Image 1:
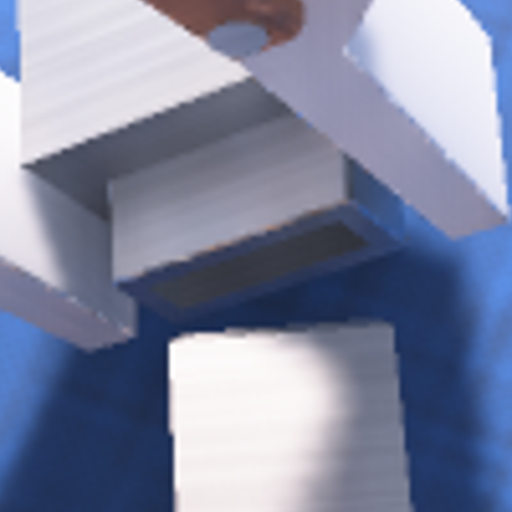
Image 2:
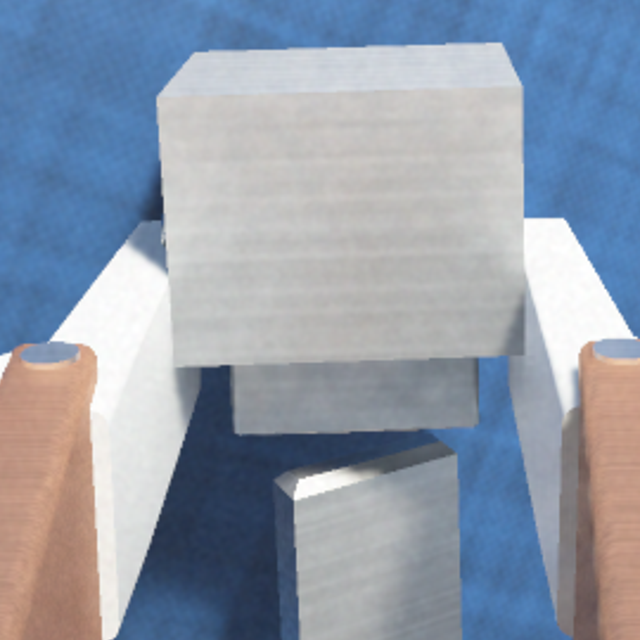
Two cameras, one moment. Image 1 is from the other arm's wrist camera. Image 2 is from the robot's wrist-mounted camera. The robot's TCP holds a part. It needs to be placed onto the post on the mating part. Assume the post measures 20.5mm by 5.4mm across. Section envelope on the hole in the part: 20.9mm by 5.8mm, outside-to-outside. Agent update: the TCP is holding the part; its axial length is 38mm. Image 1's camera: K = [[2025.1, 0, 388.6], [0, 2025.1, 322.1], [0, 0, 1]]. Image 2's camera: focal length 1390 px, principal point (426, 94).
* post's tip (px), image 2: (366, 455)

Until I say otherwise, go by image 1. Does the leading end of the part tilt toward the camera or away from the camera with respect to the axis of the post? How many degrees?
0.0°
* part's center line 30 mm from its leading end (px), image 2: (347, 145)
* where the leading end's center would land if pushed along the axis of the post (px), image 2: (359, 464)
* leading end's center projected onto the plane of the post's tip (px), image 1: (262, 327)
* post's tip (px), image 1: (281, 333)
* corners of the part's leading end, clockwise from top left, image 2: (243, 394), (474, 386), (480, 428), (232, 437)

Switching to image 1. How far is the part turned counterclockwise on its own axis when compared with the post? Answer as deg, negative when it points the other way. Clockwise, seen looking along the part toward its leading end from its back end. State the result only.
-28.2

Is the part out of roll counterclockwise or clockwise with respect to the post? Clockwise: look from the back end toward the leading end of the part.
clockwise
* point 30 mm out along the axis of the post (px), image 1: (261, 62)
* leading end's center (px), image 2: (357, 410)

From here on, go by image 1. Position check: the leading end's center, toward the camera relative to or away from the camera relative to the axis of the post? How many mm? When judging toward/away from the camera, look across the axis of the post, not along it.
toward, 2 mm
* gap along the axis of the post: 6 mm
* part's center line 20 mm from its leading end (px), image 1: (245, 86)
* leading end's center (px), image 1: (258, 266)

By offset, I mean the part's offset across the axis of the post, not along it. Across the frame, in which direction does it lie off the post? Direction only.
left

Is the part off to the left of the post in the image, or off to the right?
It's off to the left.
